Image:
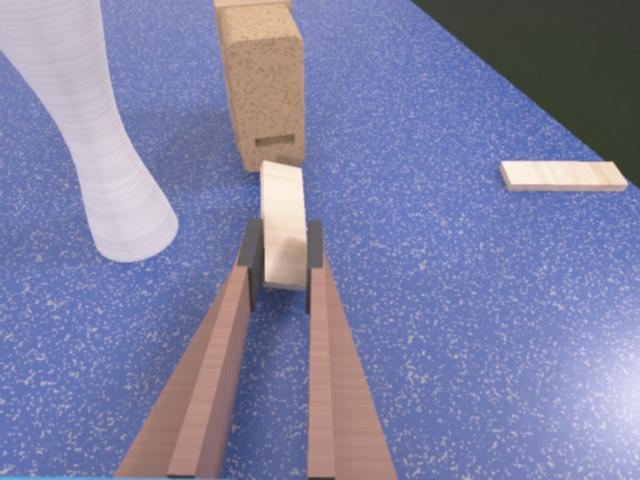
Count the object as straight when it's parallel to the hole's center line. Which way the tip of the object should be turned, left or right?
It should be turned to the left.
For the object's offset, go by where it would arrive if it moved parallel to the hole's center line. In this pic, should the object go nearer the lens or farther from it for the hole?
Nearer
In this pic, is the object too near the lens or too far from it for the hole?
Too far
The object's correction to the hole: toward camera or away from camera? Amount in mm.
Toward camera, 4 mm.
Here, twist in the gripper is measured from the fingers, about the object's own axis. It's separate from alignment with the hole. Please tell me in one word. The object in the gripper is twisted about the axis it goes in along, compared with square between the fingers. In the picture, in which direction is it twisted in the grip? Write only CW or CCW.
CW
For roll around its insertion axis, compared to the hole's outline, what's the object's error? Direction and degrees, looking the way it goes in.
Clockwise 20.7°
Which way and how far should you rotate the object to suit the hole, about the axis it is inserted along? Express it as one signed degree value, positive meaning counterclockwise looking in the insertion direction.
+20.7°
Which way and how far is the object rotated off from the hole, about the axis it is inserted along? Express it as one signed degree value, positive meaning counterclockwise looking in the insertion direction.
-20.7°
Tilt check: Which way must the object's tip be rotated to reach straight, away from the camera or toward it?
The tip must be rotated 8.0° away from the camera.
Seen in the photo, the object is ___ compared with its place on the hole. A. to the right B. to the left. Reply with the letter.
B
